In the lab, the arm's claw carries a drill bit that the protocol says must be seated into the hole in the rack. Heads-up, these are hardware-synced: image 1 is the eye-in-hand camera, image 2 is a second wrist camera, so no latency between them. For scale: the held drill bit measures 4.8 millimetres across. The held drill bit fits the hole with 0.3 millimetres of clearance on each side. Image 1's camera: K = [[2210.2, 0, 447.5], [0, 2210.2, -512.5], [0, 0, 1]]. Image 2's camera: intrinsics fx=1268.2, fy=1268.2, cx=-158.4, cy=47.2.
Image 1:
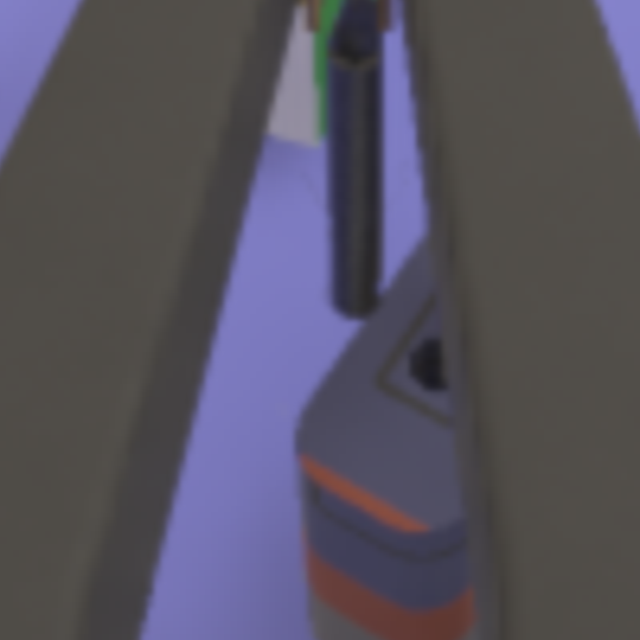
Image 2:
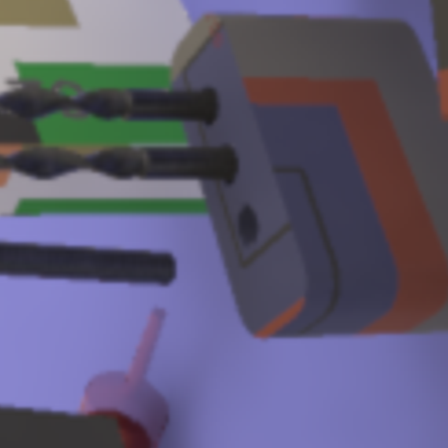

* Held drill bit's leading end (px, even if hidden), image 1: (355, 300)
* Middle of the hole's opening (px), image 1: (436, 362)
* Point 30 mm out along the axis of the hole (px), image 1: (435, 162)
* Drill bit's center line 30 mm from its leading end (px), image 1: (355, 60)
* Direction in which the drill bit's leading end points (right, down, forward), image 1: [-0.02, 0.85, 0.52]
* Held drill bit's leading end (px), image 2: (171, 269)
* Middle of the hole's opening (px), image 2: (245, 225)
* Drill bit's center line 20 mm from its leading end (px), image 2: (35, 260)
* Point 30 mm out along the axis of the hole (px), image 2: (47, 227)
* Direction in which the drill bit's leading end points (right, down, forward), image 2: [0.98, 0.09, 0.16]
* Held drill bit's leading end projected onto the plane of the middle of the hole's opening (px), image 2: (232, 267)
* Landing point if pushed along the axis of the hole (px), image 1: (358, 361)
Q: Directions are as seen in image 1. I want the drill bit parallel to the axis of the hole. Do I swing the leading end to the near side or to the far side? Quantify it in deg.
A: Far side, 5.7°
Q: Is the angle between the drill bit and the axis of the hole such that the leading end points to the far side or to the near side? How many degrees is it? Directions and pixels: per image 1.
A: Near side, 5.7°
